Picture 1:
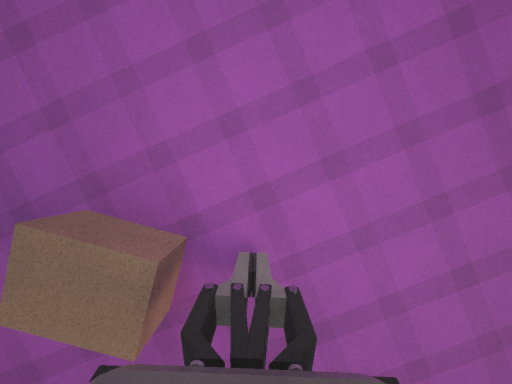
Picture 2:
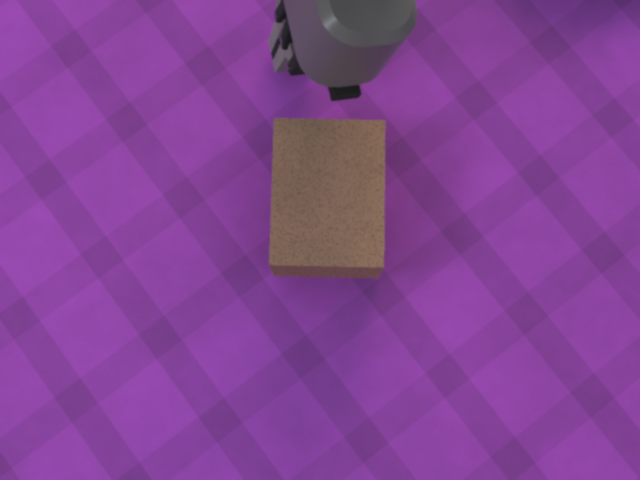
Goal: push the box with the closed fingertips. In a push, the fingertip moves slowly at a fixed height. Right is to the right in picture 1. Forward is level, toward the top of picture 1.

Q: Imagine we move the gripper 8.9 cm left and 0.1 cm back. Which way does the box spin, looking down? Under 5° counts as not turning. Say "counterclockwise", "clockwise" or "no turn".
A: no turn
